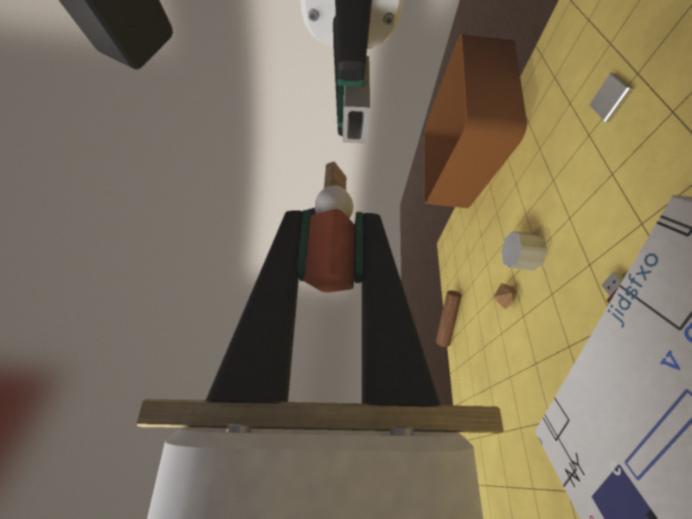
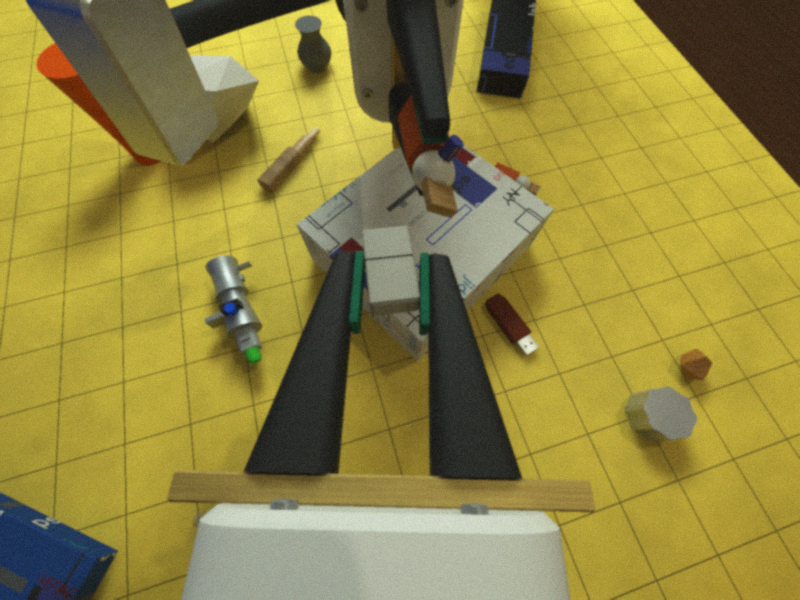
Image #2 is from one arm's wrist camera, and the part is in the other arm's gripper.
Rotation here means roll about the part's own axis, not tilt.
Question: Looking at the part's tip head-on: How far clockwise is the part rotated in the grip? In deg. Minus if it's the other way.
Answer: +30

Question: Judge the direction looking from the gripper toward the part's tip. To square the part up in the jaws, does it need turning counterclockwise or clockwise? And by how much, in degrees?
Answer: Clockwise, 30 degrees

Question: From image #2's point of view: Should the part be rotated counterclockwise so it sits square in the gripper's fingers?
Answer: Yes
